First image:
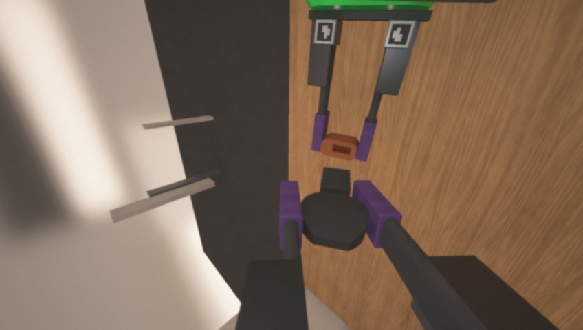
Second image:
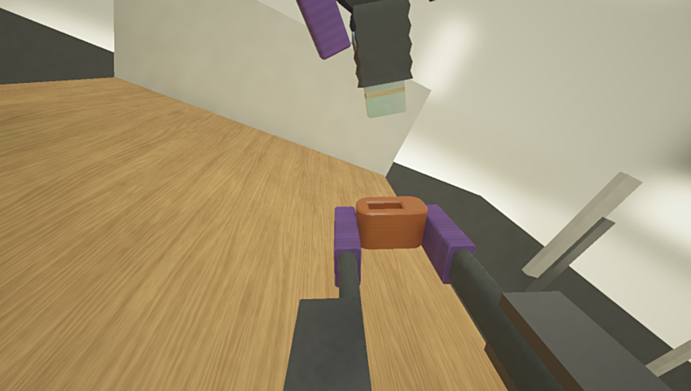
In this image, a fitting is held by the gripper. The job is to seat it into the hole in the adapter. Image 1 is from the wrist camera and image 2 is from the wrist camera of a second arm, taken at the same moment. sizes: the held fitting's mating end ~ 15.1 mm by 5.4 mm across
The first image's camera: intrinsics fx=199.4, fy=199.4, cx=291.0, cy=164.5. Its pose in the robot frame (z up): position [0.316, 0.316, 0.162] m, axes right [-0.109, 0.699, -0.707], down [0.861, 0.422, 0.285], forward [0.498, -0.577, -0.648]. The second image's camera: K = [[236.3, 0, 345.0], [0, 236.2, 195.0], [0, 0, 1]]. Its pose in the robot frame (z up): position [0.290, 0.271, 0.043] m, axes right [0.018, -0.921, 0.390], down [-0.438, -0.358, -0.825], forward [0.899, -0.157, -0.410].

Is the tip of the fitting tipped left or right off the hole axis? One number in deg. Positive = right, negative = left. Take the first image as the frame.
-9
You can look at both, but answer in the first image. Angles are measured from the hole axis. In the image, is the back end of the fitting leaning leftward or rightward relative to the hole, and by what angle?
Rightward, 9°
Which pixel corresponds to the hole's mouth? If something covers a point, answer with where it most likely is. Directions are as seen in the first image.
[341, 149]
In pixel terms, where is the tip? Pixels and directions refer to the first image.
[335, 169]
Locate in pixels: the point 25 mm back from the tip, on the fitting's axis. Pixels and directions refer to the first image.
[334, 187]
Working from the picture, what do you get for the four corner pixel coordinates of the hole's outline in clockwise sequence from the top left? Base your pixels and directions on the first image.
[333, 144], [350, 148], [349, 155], [332, 151]
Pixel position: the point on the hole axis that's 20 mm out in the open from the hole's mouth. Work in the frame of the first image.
[337, 158]
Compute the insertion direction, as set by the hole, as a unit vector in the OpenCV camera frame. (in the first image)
[0.37, -0.43, 0.82]
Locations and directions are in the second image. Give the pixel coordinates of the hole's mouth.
[385, 204]
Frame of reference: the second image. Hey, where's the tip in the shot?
[386, 114]
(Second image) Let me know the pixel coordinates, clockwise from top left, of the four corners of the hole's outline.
[367, 201], [400, 201], [403, 207], [369, 208]
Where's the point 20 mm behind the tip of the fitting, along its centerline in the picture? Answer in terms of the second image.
[381, 59]
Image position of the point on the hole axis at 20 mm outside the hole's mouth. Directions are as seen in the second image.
[388, 166]
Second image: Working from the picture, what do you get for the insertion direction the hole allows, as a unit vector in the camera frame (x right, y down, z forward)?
[0.00, 0.90, 0.44]
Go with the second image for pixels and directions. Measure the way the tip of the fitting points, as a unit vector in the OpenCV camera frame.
[0.16, 0.89, 0.42]
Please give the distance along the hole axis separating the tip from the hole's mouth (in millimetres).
43
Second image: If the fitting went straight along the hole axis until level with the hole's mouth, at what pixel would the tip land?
[380, 206]
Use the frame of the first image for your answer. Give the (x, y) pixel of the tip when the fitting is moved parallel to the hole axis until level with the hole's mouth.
[344, 149]
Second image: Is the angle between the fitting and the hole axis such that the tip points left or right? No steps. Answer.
Right
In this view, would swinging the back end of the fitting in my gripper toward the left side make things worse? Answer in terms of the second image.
Yes
